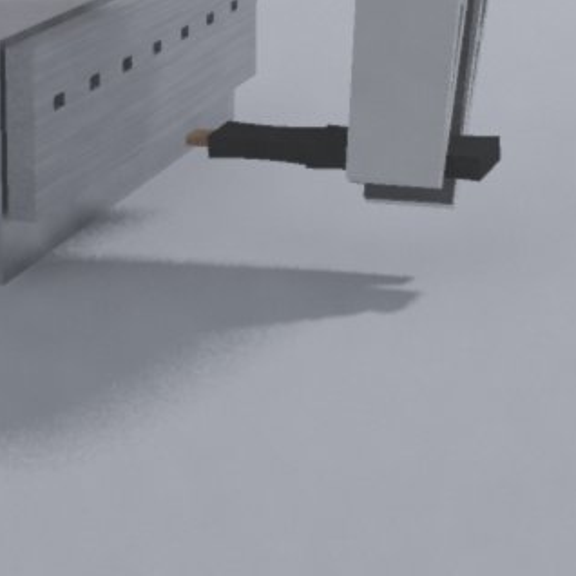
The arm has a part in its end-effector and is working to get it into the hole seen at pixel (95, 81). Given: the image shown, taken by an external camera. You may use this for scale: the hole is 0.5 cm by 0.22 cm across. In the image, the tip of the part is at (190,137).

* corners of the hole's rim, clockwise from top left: (89,77), (100,72), (100,85), (89,91)
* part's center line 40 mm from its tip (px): (433,154)
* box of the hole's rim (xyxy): [89, 72, 100, 91]
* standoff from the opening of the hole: 15.8 mm
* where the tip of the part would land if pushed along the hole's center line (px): (93,130)

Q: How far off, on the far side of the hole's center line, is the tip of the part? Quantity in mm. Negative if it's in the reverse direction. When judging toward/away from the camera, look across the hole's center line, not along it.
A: 0.9

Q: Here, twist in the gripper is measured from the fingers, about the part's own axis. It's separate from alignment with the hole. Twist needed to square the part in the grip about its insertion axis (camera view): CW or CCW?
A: CW

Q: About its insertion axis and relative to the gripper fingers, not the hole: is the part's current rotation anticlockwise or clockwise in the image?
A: anticlockwise

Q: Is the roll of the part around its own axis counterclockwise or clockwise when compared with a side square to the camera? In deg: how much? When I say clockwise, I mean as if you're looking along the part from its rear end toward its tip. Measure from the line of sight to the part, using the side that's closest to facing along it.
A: Hard to tell from this view: probably between 6.0° counterclockwise and 36.0° counterclockwise. A closer look or another angle would help.

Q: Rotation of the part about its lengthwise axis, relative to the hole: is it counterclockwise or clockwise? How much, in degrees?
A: Can't tell exactly from this view: somewhere between 8.0° clockwise and 22.0° counterclockwise. I'd look again from closer, or from another side.

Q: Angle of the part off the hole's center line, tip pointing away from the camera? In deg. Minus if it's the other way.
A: 8.0
